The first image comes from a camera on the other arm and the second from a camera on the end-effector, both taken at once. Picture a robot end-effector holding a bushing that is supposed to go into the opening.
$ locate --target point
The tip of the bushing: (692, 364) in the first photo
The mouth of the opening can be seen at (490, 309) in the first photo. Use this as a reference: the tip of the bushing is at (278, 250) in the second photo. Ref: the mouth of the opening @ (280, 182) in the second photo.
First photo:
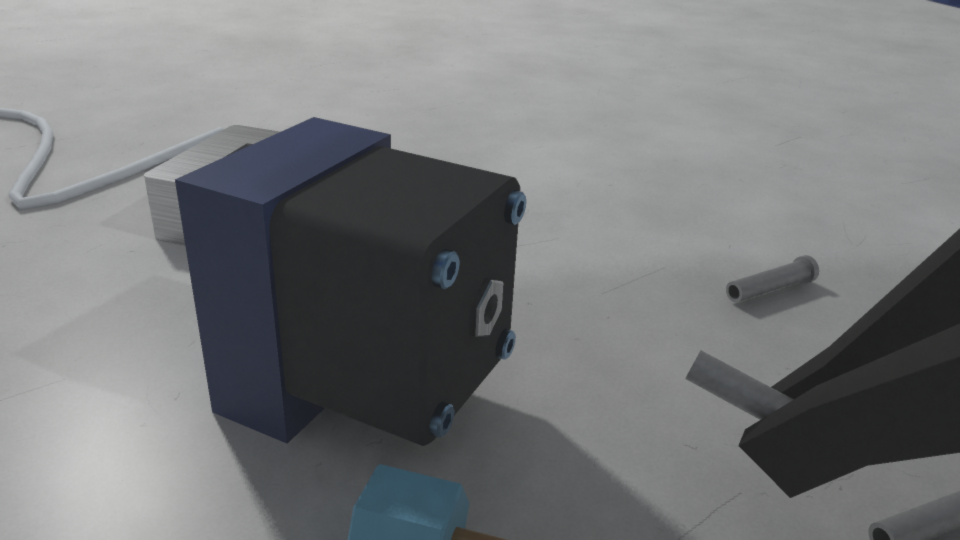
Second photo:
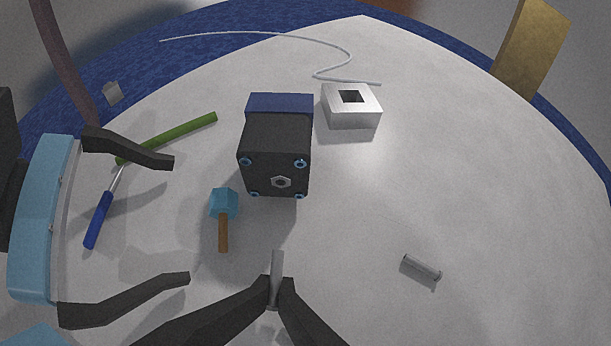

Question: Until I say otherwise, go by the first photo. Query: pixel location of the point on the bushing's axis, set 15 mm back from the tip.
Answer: (770, 406)
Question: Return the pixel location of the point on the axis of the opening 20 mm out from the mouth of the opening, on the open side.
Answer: (585, 337)
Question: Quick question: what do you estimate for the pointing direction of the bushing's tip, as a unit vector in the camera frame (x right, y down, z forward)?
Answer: [-0.84, -0.46, 0.29]
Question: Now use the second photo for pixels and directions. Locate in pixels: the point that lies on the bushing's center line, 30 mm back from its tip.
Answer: (273, 308)
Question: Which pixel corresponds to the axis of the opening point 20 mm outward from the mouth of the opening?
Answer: (277, 213)
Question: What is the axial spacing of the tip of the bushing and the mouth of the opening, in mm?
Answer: 40.2 mm
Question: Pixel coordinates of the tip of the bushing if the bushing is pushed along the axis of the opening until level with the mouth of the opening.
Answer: (283, 182)
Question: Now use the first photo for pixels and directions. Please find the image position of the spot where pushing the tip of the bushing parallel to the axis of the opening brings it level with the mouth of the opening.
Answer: (495, 304)
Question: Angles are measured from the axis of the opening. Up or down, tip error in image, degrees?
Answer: Up 12°
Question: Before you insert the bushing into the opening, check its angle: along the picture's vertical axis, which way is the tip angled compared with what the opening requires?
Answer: Up
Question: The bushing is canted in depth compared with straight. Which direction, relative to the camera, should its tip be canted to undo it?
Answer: Away from the camera
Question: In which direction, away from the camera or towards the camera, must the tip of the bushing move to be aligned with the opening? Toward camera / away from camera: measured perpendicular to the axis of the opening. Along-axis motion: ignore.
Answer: Towards
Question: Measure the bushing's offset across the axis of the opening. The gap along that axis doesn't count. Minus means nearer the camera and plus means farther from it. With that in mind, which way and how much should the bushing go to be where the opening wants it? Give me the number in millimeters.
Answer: -1.6 mm
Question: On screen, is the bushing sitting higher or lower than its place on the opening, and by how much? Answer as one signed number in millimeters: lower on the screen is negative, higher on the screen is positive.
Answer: +1.1 mm
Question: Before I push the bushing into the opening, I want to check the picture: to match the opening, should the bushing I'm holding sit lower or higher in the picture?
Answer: lower
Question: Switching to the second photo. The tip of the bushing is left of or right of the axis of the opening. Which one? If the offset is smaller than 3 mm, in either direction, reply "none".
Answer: none
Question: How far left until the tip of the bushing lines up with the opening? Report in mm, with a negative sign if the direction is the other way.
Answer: +1.9
